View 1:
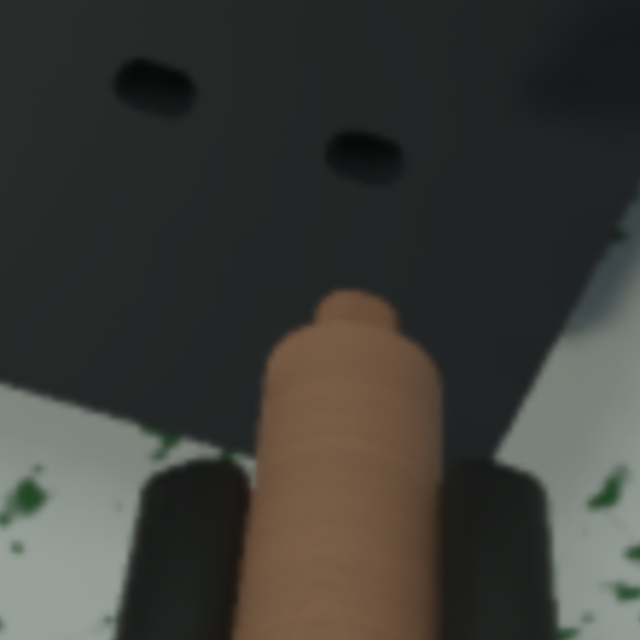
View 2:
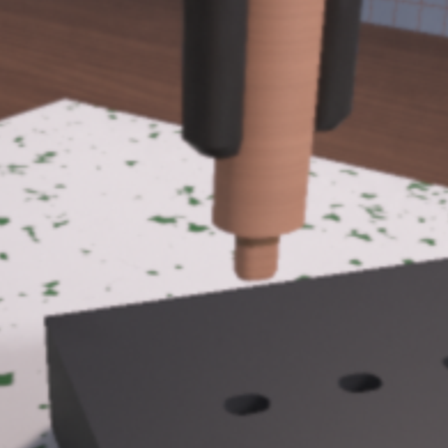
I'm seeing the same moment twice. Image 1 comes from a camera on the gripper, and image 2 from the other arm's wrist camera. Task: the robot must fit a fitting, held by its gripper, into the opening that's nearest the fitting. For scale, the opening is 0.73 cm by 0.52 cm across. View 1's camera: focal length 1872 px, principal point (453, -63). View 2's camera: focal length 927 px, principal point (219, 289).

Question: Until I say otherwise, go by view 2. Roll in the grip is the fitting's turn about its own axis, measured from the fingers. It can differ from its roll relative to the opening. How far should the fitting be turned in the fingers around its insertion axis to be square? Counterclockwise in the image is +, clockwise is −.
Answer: 21°
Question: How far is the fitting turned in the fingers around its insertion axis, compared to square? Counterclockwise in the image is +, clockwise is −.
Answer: -21°
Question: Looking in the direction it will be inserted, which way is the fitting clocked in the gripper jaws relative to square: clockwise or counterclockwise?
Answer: Clockwise
